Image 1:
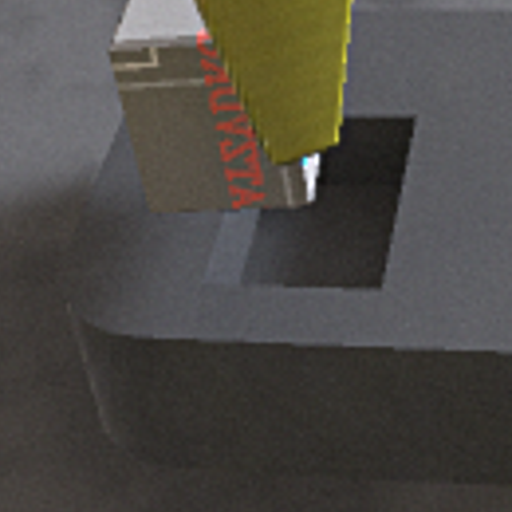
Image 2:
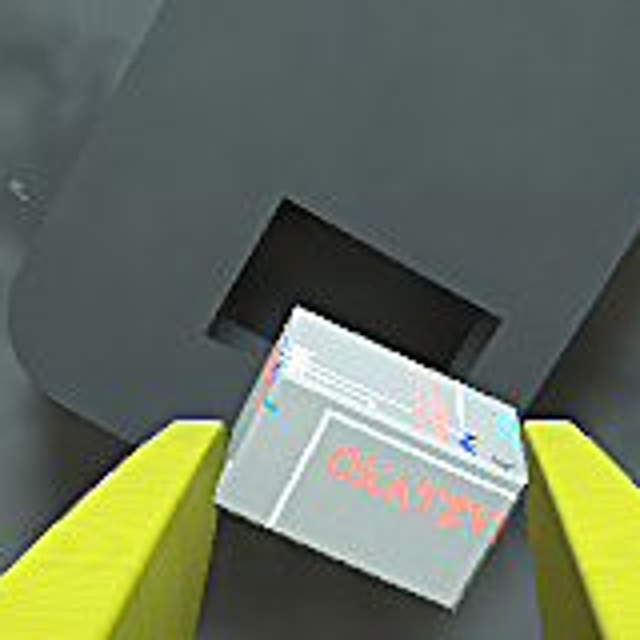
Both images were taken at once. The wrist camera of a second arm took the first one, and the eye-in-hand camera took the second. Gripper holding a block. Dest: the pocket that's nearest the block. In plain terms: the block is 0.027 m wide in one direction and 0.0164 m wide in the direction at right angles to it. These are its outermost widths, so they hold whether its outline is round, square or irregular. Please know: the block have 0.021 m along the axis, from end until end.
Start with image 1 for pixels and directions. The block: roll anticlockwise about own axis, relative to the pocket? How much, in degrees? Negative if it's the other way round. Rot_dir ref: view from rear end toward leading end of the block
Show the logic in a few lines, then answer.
Across its leading end, its midline runs from [180, 137] to [320, 129]
Matched to the pocket, that would run from [181, 134] to [319, 132]
So it's rolled about 4° anticlockwise
Answer: 4
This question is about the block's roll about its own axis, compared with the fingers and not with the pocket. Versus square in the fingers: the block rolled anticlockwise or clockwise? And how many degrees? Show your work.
Across its leading end, its midline runs from [180, 137] to [320, 129]
Square in the fingers, that would run from [182, 156] to [316, 111]
So it's rolled about 27° clockwise
Answer: 27° clockwise
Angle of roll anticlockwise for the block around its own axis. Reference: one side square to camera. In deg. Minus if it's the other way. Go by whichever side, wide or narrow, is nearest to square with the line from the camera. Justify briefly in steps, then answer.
Across its leading end, its midline runs from [180, 137] to [320, 129]
Square to the camera, that would run from [179, 148] to [319, 118]
So it's rolled about 15° clockwise
Answer: -15
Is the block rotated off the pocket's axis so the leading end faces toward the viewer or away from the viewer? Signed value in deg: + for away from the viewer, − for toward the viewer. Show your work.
Leading end at [249, 133]
10 mm back along its center line: [233, 55]
If it were straight, that would be at [236, 56]
The difference has a component of 1.6 px away from the viewer
At about 5.43 px/mm, that's 1.6 / 5.43 = 0.3 mm
Its rear end leans asin(0.3 / 10) = 2° that way, so its leading end points toward the viewer
Answer: -2
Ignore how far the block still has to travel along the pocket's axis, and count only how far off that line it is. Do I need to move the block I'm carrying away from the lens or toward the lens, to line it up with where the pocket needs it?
I need to move it away from the lens.
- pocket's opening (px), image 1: [314, 195]
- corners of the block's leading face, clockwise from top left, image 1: [200, 69], [332, 61], [306, 206], [158, 213]
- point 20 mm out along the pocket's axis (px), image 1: [294, 50]
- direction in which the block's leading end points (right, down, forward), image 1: [0.09, 0.75, 0.66]
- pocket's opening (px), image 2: [353, 328]
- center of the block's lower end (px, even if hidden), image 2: [373, 418]
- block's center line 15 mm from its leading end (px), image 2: [371, 472]
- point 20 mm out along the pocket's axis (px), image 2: [354, 382]
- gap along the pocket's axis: 12.9 mm
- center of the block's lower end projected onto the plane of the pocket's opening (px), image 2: [371, 381]
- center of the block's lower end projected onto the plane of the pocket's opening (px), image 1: [265, 225]
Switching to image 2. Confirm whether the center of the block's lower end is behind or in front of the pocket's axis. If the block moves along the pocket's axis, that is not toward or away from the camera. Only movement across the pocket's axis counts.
behind
